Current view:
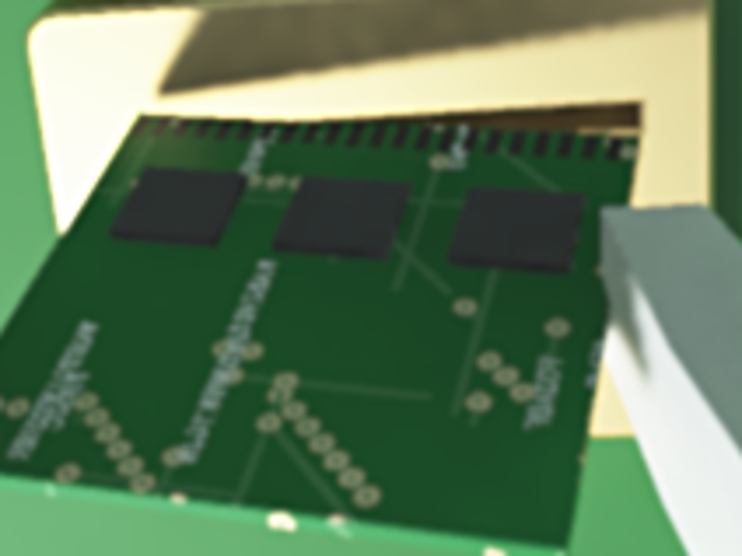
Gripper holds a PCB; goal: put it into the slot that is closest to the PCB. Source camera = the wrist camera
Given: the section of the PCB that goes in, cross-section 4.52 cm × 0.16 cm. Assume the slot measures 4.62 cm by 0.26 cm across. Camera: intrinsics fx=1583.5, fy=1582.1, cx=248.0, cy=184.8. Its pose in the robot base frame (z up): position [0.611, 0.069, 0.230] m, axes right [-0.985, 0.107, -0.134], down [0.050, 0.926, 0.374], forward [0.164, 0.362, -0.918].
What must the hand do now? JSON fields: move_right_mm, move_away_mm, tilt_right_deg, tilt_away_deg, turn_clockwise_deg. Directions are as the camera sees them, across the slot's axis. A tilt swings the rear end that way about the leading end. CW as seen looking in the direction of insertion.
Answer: {"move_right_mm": 0.6, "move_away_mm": 2.3, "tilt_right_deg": 8, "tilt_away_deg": -16, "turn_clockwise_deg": -1}
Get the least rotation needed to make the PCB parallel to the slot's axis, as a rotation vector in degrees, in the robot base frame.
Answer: [14, -11, 0]
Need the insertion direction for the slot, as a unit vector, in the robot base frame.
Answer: [0.00, 0.00, -1.00]
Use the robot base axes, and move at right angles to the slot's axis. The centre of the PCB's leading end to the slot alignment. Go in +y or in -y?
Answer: +y
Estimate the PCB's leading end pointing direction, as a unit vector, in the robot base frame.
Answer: [-0.19, -0.24, -0.95]
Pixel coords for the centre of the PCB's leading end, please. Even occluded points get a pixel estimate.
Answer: (378, 128)
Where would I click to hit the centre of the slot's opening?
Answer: (384, 130)
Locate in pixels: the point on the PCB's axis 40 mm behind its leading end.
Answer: (244, 455)
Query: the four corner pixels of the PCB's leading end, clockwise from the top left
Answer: (141, 109), (638, 133), (638, 149), (144, 124)
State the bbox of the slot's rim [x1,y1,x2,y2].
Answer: [136, 102, 643, 157]
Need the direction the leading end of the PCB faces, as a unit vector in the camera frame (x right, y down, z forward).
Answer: [0.29, -0.59, 0.75]
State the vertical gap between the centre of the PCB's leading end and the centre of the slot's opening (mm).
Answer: 6.0 mm
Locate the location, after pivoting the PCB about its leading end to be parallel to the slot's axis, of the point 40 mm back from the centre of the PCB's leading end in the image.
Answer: (341, 340)
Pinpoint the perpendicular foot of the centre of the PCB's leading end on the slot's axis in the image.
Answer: (380, 153)
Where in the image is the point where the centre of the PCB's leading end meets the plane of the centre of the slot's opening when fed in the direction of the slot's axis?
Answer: (382, 106)
